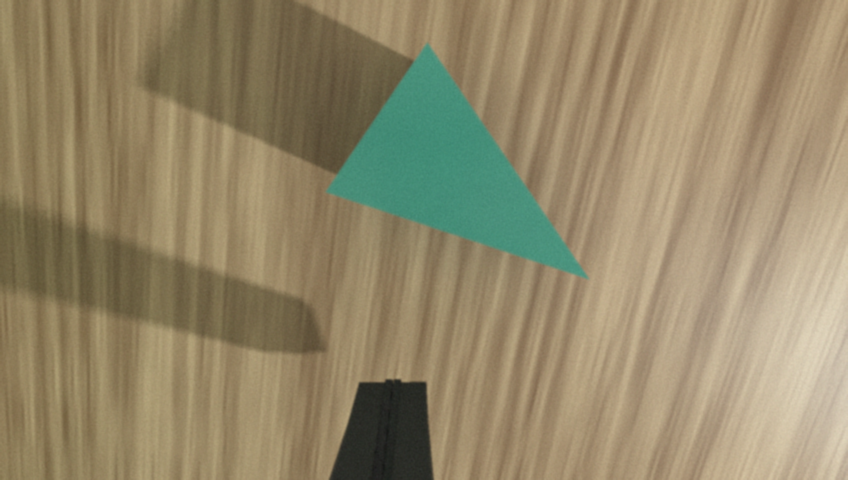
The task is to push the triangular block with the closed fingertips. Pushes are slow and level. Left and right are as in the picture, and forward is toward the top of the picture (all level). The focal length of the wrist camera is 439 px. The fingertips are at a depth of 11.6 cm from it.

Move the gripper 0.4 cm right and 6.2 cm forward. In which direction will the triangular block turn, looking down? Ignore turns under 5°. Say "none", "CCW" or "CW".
CW

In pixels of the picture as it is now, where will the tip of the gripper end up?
[406, 160]

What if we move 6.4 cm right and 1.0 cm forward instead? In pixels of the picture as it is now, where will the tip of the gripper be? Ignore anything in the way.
[640, 367]

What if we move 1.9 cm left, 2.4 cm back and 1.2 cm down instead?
[336, 448]
